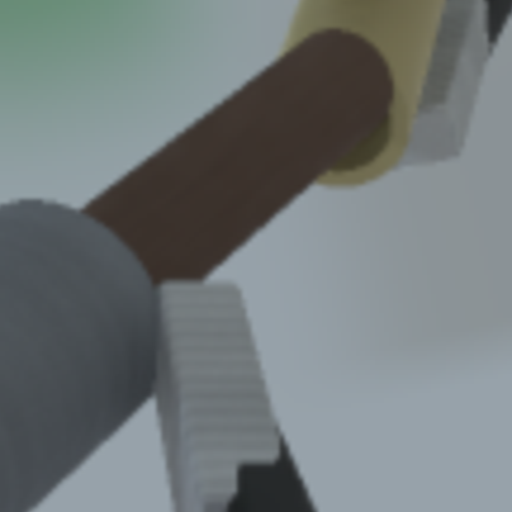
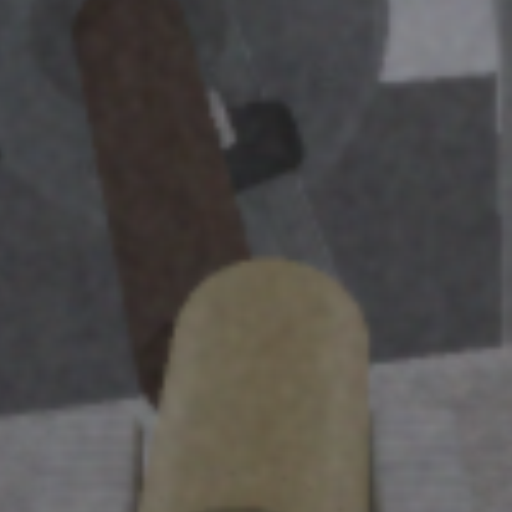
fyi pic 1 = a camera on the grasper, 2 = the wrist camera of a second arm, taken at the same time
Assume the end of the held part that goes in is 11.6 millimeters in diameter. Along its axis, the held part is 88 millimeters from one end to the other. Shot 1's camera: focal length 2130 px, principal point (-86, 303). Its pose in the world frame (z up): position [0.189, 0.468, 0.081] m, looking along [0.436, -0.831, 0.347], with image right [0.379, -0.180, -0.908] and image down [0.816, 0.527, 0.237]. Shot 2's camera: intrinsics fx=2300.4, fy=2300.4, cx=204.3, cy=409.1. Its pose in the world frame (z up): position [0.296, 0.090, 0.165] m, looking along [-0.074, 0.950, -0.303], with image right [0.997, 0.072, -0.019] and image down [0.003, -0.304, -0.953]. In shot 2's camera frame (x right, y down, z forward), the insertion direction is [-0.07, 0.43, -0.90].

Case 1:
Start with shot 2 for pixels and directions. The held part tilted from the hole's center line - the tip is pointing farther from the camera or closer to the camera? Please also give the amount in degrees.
10 deg farther
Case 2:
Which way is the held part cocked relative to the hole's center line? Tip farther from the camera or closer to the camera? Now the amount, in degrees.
10 deg farther
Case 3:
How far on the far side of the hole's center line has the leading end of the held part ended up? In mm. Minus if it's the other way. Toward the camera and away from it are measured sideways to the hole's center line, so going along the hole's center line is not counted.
3.1
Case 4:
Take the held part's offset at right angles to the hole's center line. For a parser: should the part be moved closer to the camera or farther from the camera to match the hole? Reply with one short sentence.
It should be moved closer to the camera.
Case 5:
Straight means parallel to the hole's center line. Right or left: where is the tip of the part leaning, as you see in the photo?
right
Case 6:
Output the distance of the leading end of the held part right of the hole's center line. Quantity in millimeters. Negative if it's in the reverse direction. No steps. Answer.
-4.8
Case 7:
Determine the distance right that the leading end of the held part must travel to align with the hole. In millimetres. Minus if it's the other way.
4.8
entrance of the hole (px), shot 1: (334, 122)
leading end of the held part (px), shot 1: (339, 83)
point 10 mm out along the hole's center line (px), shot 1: (319, 171)
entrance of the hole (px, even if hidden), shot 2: (270, 350)
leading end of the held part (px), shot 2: (208, 367)
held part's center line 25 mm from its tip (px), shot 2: (170, 203)
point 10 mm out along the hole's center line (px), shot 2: (276, 300)
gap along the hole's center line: 1.8 mm
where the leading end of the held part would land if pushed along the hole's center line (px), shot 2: (207, 377)
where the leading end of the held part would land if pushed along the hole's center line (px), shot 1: (342, 75)
